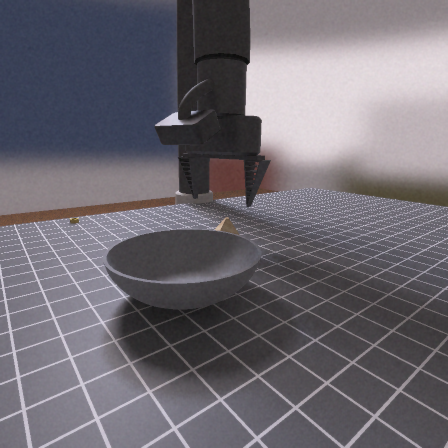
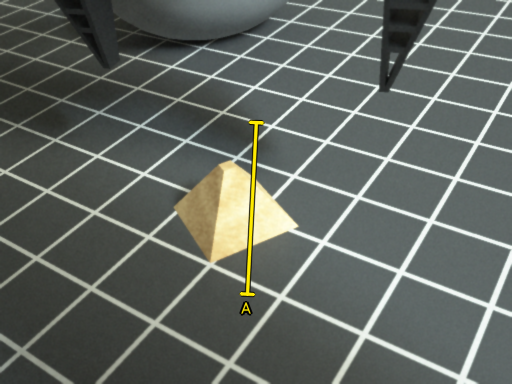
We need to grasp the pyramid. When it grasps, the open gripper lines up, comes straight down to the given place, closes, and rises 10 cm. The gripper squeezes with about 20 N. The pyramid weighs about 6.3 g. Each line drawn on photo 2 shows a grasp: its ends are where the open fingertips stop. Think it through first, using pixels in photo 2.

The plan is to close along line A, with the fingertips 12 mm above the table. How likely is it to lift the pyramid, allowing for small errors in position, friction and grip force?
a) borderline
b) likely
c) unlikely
Open fingertips: (247, 294) and (256, 122)
Way in: clear.
The fingers overlap it by 10 mm from their tips.
They meet a corner or a slope.
That's too steep for friction to hold.
Answer: c
